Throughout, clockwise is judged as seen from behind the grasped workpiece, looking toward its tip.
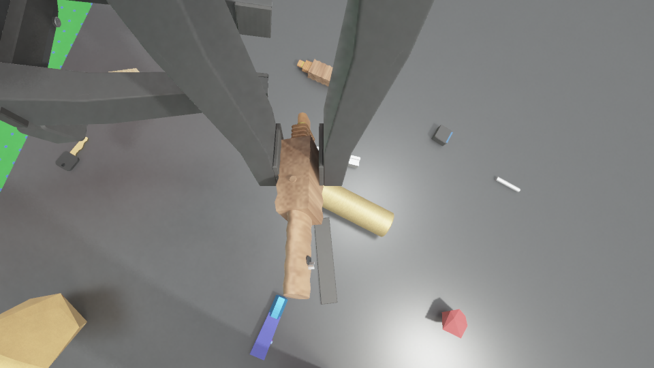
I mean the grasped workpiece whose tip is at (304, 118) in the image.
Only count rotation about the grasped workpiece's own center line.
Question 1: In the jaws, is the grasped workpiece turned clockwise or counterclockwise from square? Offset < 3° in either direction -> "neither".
Counterclockwise
